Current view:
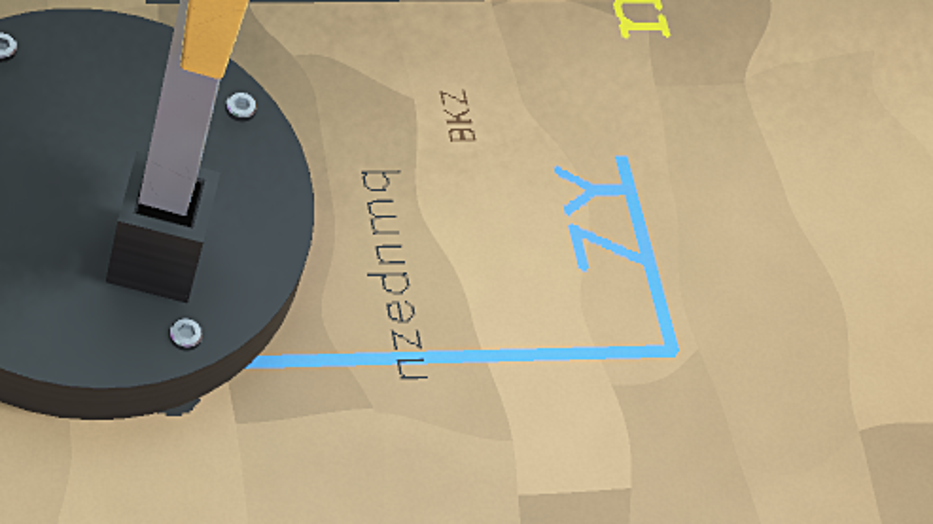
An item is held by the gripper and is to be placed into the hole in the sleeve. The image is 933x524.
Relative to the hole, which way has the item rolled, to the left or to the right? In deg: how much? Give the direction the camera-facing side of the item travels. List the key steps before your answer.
Across its tip, its midline runs from [144, 183] to [191, 196]
Matched to the hole, that would run from [144, 184] to [191, 196]
So it's rolled about 2° to the left
Final answer: Left, 2°
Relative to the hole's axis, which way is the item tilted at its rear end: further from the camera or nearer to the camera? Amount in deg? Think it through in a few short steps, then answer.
If it were straight, the item would be seen about 34° from end-on
It's seen about 35° from end-on
Its rear end leans 35 - 34 = 1° further from the camera, so its tip points nearer to the camera
Final answer: Further, 1°
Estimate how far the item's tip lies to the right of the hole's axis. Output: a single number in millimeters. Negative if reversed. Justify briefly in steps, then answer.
Tip at [167, 190], hole at [169, 196]
Gap along the axis ≈ 0.3 mm
Pushed straight in, it lands at [167, 191]
Its miss has a component of 3.1 px to the left
Scale that way ≈ 5.12 px/mm
Offset = 3.1 / 5.12 = 0.6 mm
Final answer: -0.6
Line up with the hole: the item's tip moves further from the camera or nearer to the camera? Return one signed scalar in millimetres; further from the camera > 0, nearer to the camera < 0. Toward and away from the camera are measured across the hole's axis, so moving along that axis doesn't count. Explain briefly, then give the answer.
Tip at [167, 190], hole at [169, 196]
Gap along the axis ≈ 0.3 mm
Pushed straight in, it lands at [167, 191]
Its miss has a component of 4.7 px further from the camera
Scale that way ≈ 4.22 px/mm
Offset = 4.7 / 4.22 = 1.1 mm
Final answer: -1.1
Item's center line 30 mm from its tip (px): [188, 99]
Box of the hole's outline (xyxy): [136, 167, 202, 225]
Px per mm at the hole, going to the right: 5.1
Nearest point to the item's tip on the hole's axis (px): [169, 195]
